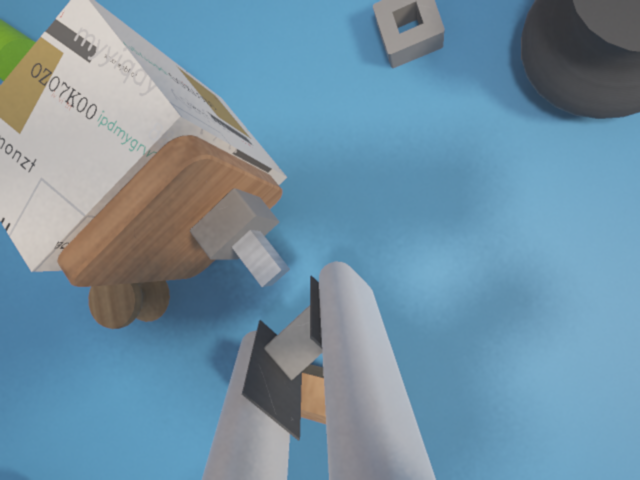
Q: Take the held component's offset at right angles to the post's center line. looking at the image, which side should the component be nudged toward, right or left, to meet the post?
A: right
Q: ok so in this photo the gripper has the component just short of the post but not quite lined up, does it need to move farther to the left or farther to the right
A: farther to the right
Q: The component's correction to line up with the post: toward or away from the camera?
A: Away
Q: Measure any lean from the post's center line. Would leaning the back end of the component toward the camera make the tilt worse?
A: No
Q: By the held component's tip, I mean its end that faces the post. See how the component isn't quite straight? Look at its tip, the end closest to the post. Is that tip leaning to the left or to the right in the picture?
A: Left
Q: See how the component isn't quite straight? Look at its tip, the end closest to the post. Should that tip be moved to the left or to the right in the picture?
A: Right
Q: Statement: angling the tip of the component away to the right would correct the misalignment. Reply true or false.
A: true
